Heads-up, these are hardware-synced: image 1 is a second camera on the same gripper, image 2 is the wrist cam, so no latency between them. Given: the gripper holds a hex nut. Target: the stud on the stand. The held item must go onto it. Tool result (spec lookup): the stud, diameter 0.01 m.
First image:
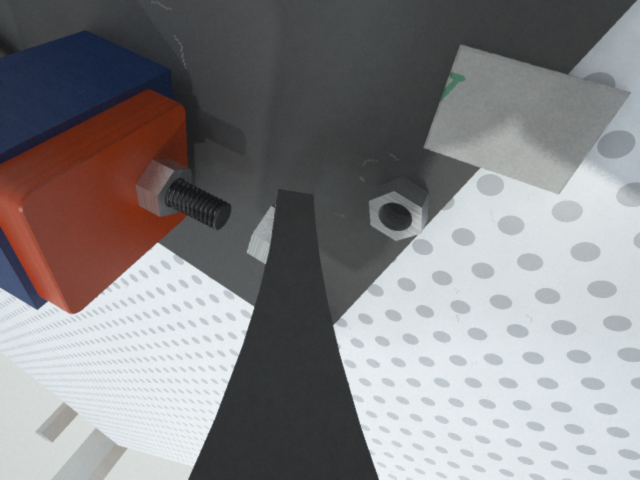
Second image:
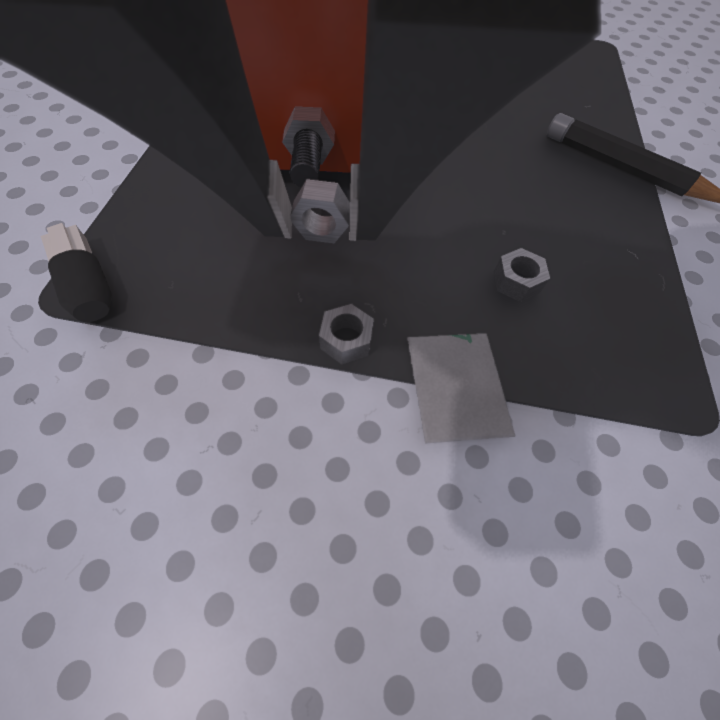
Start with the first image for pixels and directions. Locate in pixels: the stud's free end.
(223, 217)
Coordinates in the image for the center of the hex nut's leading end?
(263, 226)
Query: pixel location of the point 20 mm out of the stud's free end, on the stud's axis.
(278, 245)
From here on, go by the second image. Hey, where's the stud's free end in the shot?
(304, 176)
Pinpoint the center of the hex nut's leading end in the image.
(323, 203)
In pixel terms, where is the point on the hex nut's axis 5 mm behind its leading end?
(320, 214)
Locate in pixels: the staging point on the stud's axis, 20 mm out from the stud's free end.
(299, 218)
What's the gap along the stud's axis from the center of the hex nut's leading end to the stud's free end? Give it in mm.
15.1 mm
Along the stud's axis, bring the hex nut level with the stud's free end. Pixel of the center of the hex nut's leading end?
(326, 171)
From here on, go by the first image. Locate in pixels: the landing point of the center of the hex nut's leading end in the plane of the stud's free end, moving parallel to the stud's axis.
(220, 204)
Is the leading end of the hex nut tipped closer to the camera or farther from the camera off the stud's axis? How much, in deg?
Closer, 5°
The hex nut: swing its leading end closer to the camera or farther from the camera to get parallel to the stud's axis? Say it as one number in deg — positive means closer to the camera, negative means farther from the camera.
-5
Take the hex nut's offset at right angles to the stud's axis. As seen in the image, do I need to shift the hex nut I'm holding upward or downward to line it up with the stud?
downward
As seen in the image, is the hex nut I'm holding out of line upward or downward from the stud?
upward
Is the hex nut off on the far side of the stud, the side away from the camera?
No
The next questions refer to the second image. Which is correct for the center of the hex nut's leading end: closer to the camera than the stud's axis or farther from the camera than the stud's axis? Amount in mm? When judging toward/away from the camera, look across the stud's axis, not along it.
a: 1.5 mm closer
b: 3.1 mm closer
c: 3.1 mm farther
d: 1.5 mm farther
b
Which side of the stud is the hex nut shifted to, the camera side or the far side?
The camera side, 3.1 mm.
